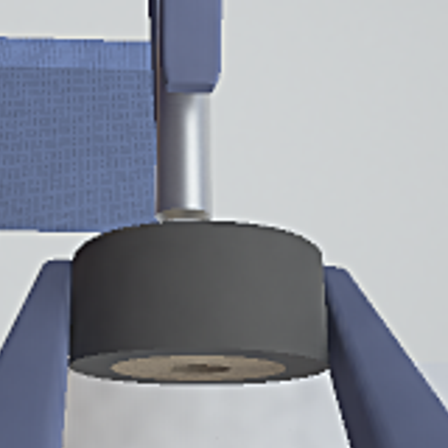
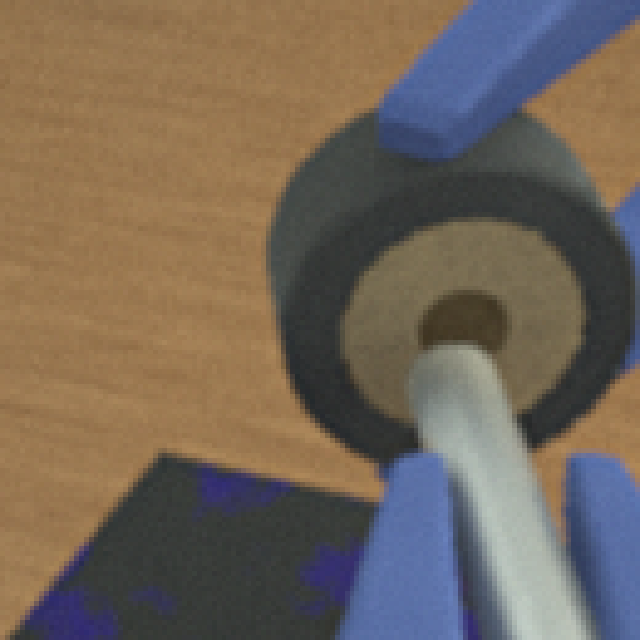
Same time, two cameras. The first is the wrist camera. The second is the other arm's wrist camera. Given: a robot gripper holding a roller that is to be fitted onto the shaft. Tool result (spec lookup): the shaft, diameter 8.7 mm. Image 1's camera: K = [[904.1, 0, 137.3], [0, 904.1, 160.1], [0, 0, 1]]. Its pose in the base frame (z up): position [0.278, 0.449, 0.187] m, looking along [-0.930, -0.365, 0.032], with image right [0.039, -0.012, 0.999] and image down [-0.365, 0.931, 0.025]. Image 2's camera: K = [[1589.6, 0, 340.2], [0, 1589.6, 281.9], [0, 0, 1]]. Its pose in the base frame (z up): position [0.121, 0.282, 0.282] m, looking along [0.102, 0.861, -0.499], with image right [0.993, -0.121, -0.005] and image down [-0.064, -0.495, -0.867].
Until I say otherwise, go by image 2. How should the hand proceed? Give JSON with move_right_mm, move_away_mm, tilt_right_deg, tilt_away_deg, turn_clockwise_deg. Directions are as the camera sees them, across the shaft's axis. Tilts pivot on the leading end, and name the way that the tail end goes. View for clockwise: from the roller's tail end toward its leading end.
{"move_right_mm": -3.0, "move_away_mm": 0.7, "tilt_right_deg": 0, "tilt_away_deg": 0, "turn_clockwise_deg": 0}
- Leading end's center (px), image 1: [196, 255]
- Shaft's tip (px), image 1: [184, 224]
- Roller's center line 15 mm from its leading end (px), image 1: [197, 358]
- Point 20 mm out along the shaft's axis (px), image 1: [184, 357]
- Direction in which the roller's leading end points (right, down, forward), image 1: [0.01, -0.93, 0.36]
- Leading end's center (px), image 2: [464, 330]
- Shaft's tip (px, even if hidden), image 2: [448, 375]
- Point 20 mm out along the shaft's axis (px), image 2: [412, 274]
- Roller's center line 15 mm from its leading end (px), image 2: [436, 256]
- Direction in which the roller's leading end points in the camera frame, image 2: [0.13, 0.49, -0.86]
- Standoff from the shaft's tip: 5.4 mm
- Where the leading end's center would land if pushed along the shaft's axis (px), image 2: [475, 359]
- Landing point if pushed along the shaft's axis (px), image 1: [196, 219]

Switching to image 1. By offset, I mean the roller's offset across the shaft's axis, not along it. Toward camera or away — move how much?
2.4 mm away from the camera.
